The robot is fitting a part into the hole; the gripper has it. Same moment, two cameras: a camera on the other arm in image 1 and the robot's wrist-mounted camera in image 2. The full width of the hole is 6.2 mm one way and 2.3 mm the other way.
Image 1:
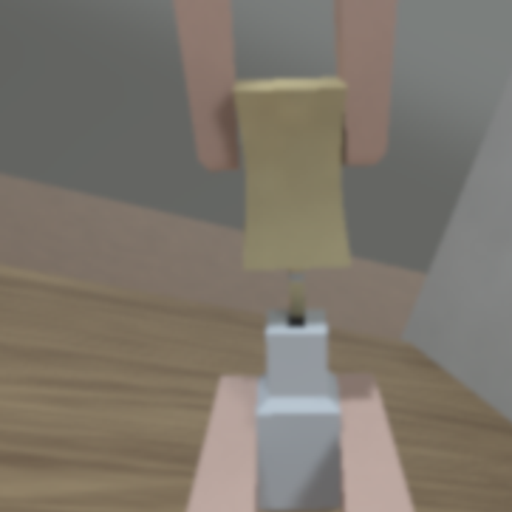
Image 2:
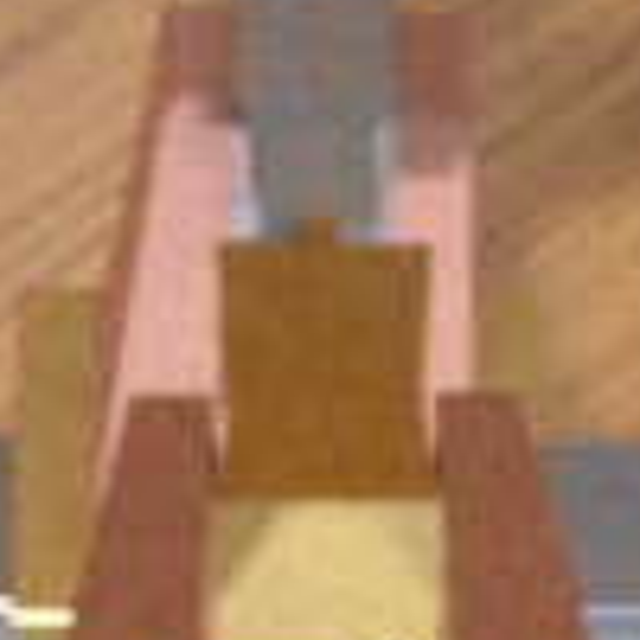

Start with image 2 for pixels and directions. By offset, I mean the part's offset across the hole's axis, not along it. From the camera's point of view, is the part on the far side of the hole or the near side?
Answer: The near side
